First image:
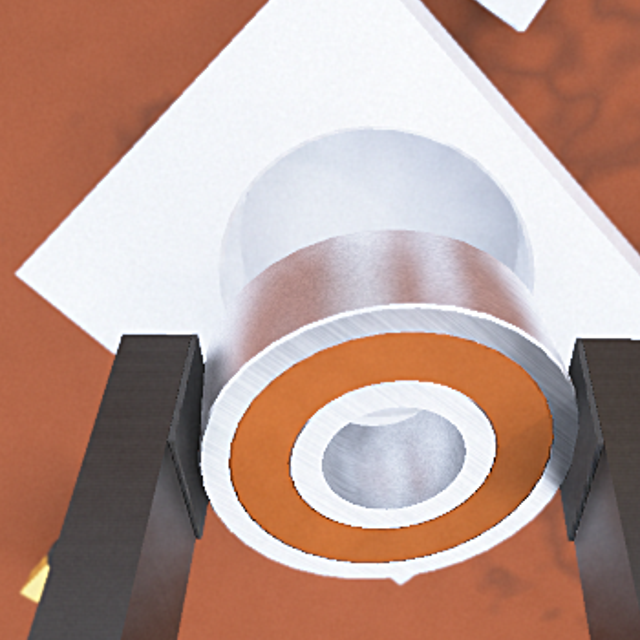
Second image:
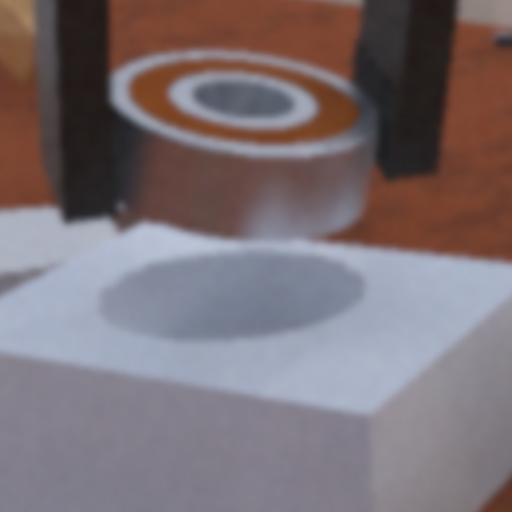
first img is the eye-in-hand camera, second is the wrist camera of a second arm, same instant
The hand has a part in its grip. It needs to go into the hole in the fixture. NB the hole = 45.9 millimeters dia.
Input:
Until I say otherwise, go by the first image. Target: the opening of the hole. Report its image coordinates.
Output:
(376, 283)

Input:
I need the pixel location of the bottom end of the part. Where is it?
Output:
(380, 378)

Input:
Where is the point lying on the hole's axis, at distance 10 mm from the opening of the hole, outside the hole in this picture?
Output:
(374, 312)

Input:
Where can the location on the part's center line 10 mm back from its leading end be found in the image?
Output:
(389, 431)

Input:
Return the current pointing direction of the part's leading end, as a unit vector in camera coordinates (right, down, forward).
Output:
[-0.13, -0.62, 0.77]

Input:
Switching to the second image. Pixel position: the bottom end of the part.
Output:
(233, 182)

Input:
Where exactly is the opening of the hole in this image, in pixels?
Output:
(228, 291)

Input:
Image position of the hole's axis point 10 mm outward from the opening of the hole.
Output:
(224, 236)

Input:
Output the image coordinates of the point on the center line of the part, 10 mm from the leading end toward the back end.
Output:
(240, 127)

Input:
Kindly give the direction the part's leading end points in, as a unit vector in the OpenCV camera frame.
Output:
[-0.09, 0.88, 0.47]

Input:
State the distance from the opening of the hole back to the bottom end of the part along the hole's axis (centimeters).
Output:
2.1

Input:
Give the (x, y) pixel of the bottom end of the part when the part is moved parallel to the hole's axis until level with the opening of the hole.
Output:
(241, 298)

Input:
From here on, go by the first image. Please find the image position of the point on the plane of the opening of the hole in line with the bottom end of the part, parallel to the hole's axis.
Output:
(383, 310)

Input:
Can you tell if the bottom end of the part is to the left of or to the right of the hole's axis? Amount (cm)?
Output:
0.1 cm right

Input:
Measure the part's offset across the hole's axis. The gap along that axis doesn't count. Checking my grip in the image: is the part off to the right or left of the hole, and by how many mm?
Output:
Right, 1 mm

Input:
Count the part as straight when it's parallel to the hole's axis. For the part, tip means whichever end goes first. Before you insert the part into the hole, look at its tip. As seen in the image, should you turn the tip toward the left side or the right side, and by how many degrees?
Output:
The right side, 8 degrees

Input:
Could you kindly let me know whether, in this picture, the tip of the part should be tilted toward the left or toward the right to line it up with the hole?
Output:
The tip should be tilted toward the right.

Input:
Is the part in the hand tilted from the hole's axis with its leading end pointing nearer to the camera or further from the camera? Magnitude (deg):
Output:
10 deg nearer

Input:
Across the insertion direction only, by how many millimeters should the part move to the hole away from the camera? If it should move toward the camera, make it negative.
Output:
-4 mm
